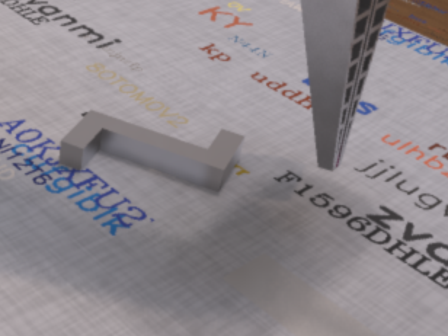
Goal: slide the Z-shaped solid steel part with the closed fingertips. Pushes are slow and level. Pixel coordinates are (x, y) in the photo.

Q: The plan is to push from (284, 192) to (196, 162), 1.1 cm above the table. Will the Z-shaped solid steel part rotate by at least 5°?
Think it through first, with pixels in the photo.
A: In the photo, it goes mostly left.
The center of mass is at (152, 149). Projected to the push's height, it's at (153, 144).
The push's line passes through the center of mass.
Pushing left, through the center of mass, slides it with almost no turn.
Answer: No.
